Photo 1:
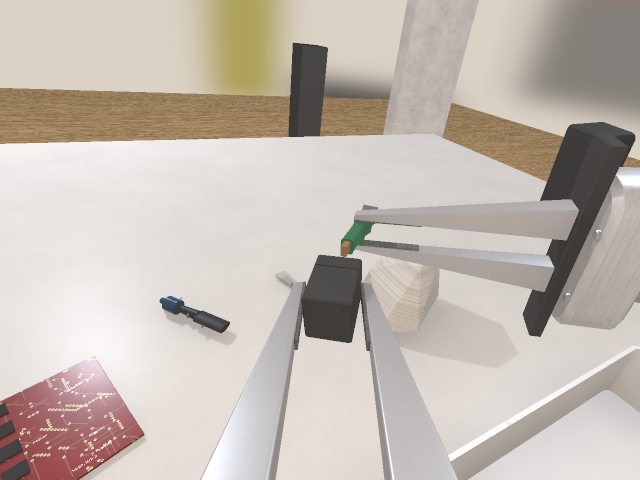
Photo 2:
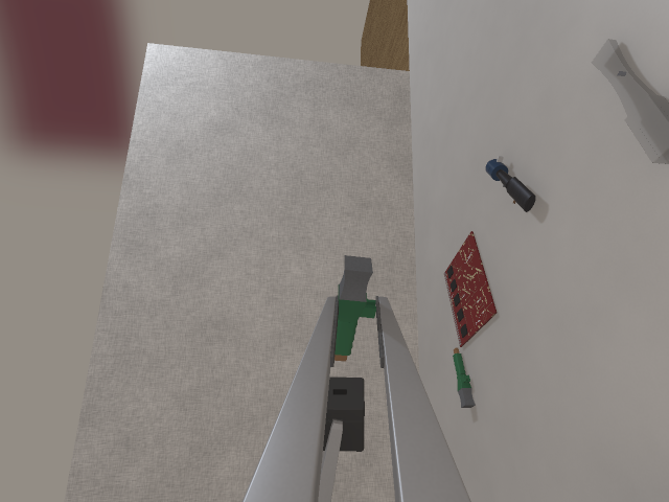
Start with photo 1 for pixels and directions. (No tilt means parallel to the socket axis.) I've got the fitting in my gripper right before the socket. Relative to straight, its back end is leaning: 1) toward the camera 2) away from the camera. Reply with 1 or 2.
2
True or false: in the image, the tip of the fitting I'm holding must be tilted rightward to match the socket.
True
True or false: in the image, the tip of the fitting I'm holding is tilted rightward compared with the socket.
False
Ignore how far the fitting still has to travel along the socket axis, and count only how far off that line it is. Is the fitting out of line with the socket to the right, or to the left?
left
